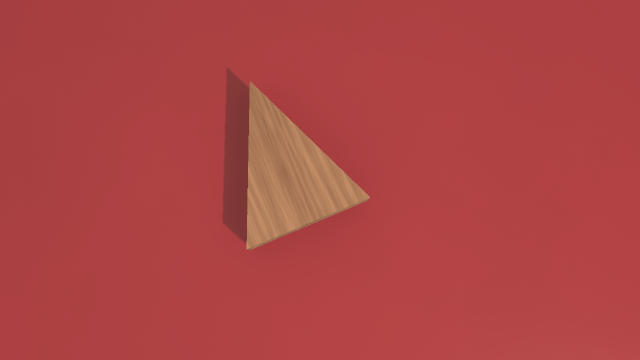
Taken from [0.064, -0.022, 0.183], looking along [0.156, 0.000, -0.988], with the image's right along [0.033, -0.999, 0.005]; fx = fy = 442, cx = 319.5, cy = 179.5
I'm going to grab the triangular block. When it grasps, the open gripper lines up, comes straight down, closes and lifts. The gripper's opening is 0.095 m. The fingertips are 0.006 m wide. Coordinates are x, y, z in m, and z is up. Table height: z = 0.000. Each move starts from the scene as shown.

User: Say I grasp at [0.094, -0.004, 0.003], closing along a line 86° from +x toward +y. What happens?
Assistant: It's held firmly, and lifts cleanly.

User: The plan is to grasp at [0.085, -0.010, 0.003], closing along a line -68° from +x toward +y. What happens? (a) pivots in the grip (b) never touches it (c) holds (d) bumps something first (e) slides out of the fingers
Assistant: c

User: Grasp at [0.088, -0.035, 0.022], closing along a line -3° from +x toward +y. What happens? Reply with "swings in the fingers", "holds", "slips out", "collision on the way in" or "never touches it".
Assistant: never touches it

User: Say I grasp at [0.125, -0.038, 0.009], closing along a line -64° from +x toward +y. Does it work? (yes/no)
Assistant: no
